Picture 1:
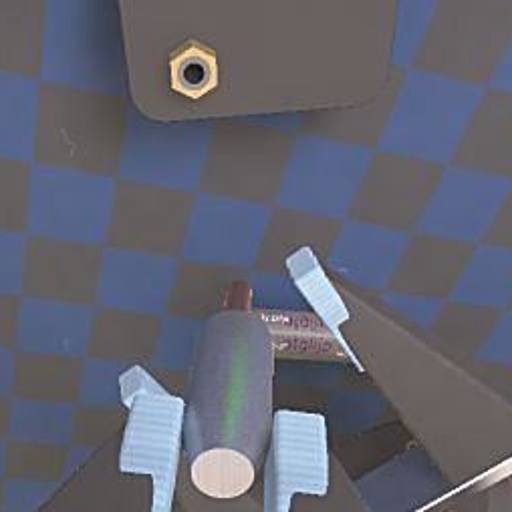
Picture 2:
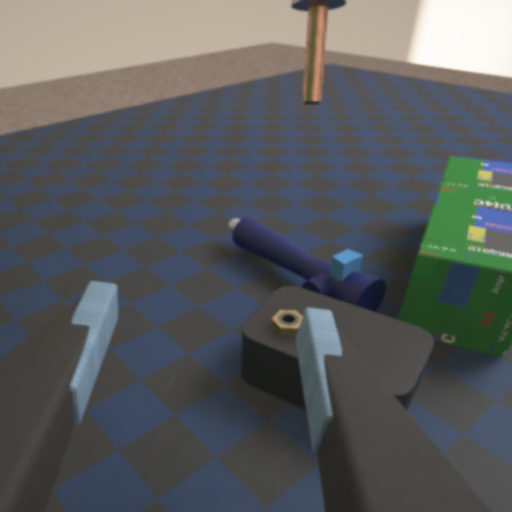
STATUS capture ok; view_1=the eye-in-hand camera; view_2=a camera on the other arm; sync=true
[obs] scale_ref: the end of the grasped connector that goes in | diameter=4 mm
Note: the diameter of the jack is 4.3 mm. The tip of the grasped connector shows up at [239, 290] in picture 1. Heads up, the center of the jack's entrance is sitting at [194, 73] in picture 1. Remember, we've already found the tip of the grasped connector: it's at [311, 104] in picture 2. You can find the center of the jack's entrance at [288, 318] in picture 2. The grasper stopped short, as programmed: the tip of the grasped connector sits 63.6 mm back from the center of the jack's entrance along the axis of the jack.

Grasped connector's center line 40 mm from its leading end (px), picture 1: [226, 434]
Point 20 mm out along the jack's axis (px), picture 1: [202, 124]
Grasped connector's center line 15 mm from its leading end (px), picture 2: [317, 22]
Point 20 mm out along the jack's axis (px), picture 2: [294, 264]
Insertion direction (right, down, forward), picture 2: [0.03, 0.76, 0.65]
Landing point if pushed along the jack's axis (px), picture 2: [287, 328]
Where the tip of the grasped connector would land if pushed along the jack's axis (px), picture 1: [204, 94]
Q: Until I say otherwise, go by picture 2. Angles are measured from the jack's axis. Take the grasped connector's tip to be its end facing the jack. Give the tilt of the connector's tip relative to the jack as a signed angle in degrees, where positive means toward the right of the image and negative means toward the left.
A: +2°
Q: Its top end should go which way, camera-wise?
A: Toward the camera.
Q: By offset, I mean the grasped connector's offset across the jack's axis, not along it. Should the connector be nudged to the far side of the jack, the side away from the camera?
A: Yes
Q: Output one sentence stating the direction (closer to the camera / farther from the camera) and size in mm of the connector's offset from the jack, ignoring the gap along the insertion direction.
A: The connector is 5 mm closer to the camera.
